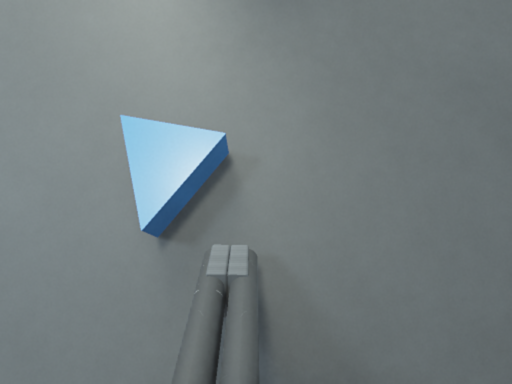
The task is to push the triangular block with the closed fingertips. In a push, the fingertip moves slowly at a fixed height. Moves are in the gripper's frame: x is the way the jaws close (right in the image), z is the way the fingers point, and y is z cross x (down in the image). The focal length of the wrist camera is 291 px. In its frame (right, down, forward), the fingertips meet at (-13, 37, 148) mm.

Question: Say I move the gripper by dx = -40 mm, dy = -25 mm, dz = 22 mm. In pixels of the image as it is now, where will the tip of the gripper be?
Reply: (159, 201)

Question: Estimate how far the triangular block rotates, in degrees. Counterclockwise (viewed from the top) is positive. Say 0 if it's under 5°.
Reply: -32
